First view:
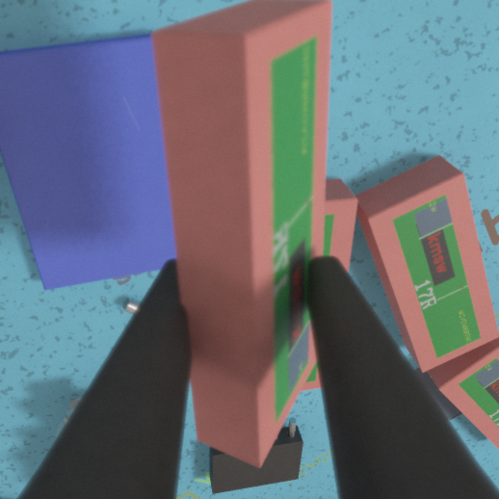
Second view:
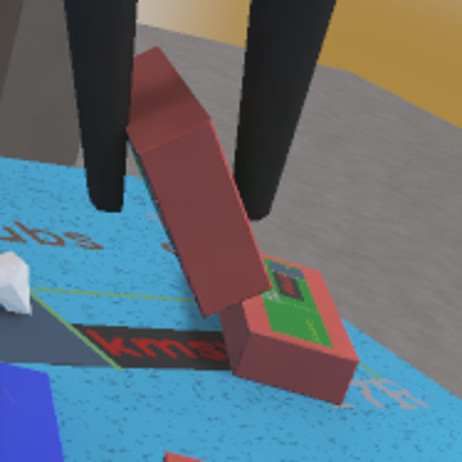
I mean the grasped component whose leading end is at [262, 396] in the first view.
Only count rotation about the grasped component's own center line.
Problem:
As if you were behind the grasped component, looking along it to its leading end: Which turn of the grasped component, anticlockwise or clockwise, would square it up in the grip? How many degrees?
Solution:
Anticlockwise, 27°
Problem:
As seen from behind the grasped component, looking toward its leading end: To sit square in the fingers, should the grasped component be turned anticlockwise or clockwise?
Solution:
Anticlockwise
